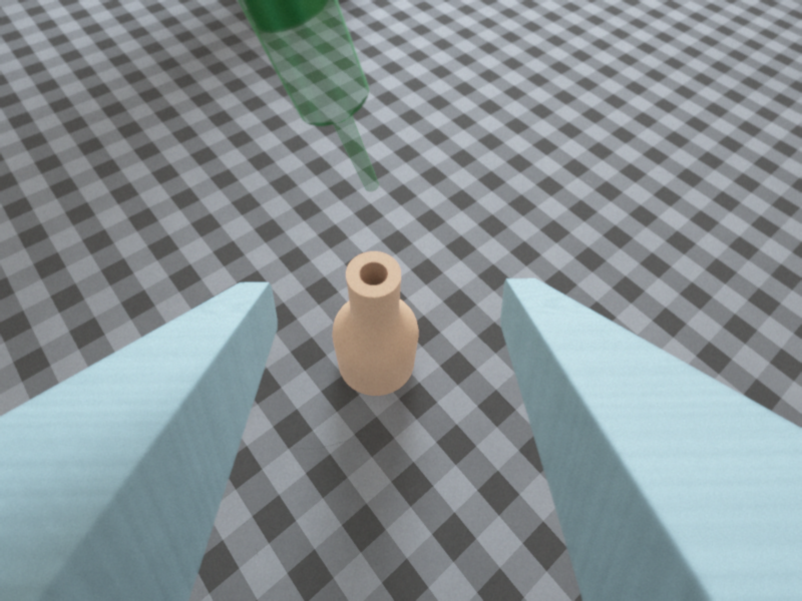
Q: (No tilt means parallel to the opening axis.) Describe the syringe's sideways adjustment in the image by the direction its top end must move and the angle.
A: Right, 17°
